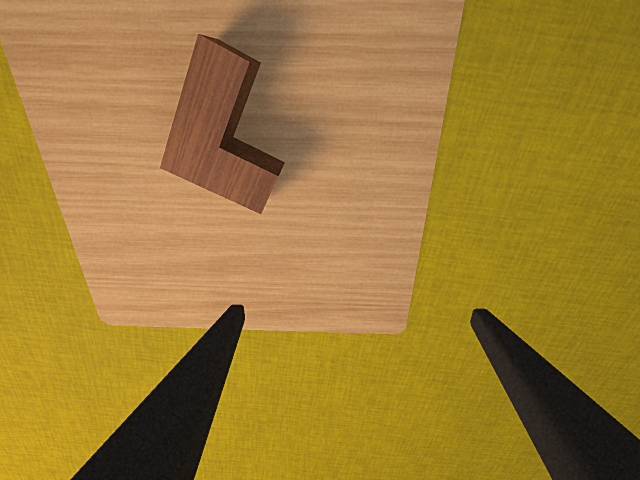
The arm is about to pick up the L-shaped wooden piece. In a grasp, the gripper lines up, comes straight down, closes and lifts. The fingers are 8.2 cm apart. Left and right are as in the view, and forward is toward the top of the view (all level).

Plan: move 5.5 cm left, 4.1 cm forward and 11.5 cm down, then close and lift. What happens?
A finger hits the L-shaped wooden piece on the way in.

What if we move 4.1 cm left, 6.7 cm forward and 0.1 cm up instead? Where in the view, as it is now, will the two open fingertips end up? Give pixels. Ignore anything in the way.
(66, 116) and (369, 118)

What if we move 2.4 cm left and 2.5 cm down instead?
(202, 273) and (393, 276)

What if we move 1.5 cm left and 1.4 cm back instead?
(209, 340) and (424, 344)

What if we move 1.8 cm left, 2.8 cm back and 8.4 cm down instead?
(250, 259) and (381, 261)

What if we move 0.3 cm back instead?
(245, 319) and (469, 323)

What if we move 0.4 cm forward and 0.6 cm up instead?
(239, 313) and (480, 317)

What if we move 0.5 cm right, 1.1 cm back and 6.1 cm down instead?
(280, 254) and (433, 256)
